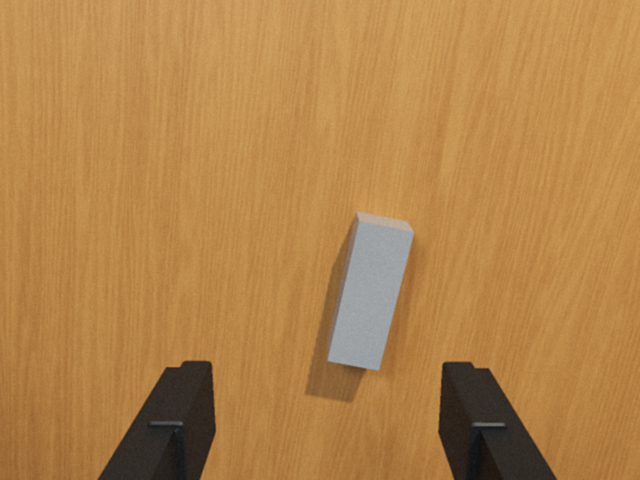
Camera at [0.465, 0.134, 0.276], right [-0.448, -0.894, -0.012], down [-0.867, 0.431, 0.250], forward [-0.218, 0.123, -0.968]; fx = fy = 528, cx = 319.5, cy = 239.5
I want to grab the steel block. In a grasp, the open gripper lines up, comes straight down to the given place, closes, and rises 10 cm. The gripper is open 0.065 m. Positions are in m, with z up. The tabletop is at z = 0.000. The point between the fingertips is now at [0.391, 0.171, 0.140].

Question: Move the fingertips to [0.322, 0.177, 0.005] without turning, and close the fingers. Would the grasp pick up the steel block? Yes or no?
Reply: No

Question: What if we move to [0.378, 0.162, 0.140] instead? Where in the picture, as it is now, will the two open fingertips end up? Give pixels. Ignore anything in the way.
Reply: [262, 421] and [485, 422]

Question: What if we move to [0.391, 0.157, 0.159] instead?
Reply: [247, 416] and [507, 417]

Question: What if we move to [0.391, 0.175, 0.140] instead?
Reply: [201, 403] and [425, 404]
